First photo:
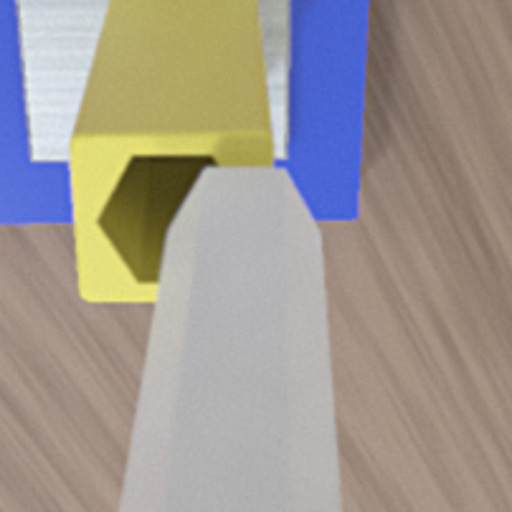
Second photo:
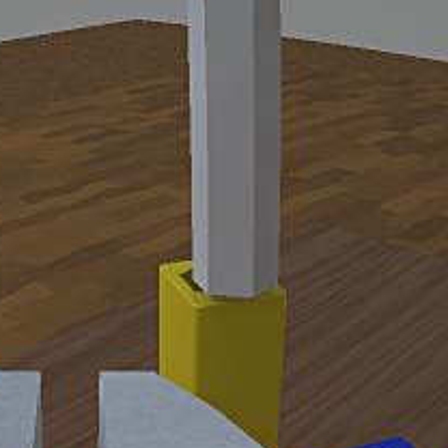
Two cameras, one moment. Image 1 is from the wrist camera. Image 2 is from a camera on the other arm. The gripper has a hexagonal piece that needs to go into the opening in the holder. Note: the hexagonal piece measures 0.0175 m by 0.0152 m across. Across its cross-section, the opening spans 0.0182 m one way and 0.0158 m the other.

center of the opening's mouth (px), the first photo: x=173, y=220
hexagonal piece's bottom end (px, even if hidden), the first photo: x=244, y=227
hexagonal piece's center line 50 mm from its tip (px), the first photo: x=233, y=457
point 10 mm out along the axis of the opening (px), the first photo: x=171, y=255
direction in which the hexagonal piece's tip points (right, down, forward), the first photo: [0.04, -0.54, 0.84]
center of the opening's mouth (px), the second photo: x=221, y=277
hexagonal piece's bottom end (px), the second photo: x=235, y=287
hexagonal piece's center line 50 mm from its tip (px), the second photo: x=234, y=39
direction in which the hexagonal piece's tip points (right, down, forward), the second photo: [0.06, 0.92, 0.39]
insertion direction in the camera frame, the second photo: [0.05, 0.91, 0.42]
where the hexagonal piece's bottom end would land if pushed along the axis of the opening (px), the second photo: x=234, y=293
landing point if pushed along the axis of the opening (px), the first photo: x=244, y=222
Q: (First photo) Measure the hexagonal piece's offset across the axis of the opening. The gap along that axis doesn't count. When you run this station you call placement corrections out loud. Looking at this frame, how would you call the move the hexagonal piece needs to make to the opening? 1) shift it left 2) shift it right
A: 1
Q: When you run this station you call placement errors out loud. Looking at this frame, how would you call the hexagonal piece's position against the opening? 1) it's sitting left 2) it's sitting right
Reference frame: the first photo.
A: 2
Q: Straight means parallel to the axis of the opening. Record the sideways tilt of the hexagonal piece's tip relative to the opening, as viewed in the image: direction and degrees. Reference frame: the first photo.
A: Right, 2°
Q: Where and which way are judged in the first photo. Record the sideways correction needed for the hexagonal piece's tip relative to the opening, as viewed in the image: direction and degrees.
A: Left, 2°
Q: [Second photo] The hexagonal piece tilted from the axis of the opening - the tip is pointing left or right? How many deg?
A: right, 1°
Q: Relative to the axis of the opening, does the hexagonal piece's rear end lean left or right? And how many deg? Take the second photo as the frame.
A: left, 1°
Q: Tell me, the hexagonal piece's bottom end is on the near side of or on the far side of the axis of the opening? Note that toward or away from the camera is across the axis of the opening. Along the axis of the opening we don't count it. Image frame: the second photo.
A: near side
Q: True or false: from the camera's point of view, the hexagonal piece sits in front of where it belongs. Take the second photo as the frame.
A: True
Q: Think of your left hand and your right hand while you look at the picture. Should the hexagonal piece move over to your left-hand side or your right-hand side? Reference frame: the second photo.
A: It should move over to the left-hand side.
